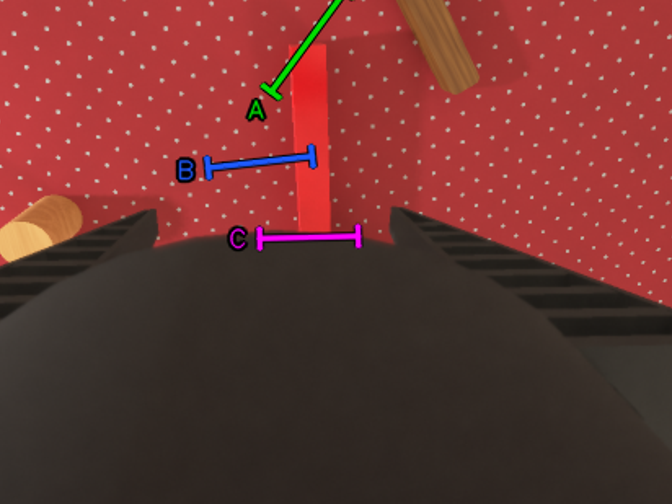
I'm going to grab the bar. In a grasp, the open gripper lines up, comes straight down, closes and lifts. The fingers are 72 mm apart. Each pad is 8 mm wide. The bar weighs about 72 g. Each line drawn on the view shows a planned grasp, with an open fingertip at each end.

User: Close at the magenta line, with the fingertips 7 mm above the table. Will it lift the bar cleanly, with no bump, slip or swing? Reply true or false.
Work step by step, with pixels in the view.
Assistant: Open fingertips: (259, 238) and (358, 236)
Way in: clear.
The fingers overlap it by 21 mm from their tips.
Width at the pads: 19 mm
Once gripped, the pads press on it head-on.
Weight: about 72 g
Center of mass: (310, 158), 64 mm horizontally from the middle of where it's gripped
The pads can hold that.
Answer: true
